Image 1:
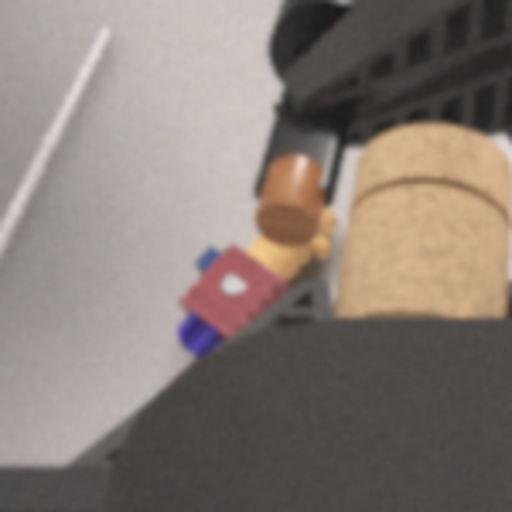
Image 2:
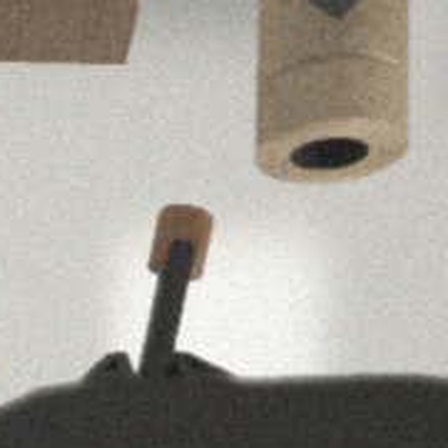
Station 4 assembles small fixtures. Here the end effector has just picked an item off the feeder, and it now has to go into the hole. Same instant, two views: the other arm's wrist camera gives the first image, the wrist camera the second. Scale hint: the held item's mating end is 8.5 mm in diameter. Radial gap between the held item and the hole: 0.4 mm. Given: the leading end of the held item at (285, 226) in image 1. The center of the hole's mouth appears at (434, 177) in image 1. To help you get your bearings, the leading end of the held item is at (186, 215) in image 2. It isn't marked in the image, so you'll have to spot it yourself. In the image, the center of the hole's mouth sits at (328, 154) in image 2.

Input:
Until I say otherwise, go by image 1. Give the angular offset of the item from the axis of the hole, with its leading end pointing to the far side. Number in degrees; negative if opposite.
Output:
-10
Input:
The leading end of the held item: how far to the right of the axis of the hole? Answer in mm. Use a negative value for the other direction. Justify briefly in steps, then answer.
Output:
Leading end at (285, 226), hole at (434, 177)
Gap along the axis ≈ 1.5 mm
Pushed straight in, it lands at (284, 235)
Its miss has a component of 138.7 px left
Scale that way ≈ 8.27 px/mm
Offset = 138.7 / 8.27 = 16.8 mm
Answer: -16.8
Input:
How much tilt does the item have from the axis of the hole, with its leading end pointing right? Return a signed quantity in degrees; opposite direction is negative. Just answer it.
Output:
-2
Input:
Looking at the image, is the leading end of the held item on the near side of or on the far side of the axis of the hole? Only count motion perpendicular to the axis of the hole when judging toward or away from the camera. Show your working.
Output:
Image 1: leading end at (285, 226), hole at (434, 177)
Image 2: leading end at (186, 215), hole at (328, 154)
Let g be the gap along the axis, d the offset away from image 1's camera, and s the offset to the right in image 1
s ≈ -16.8 mm
In image 1 it looks -7.9 mm out along the axis: 0.78 g - 0.62 d - 0.06 s = -7.9
In image 2 it looks -19.7 mm across the axis (right is positive): -0.97 d + 0.23 s = -19.7
Solving: g = 1.6 mm, d = 16.3 mm
Answer: far side
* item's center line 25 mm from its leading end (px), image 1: (316, 105)
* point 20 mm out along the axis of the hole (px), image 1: (448, 48)
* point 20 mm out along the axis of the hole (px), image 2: (326, 313)
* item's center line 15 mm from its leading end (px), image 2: (166, 310)
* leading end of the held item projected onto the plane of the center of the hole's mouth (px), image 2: (187, 206)
